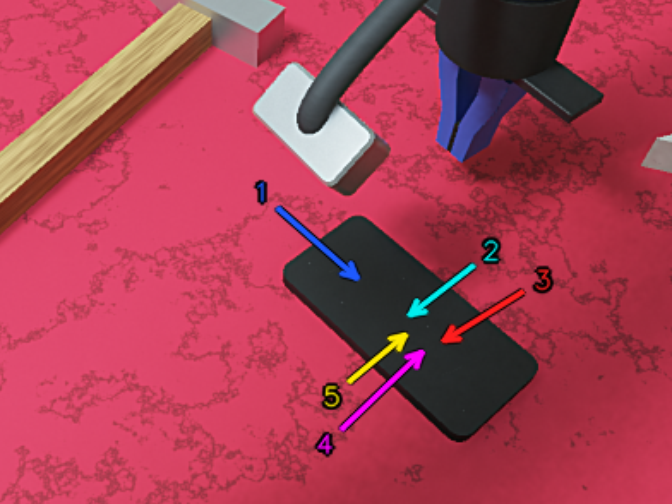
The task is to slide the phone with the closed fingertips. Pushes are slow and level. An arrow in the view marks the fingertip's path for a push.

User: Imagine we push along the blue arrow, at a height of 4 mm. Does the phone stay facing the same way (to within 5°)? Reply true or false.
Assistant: true
